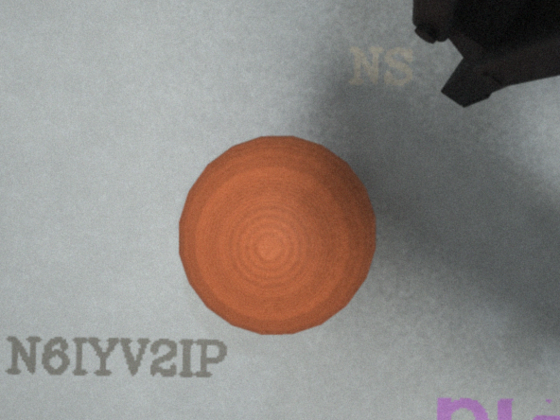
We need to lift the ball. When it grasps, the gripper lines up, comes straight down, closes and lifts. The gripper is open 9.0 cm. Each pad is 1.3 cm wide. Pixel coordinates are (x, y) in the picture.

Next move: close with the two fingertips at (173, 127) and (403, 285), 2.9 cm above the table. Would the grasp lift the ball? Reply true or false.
true
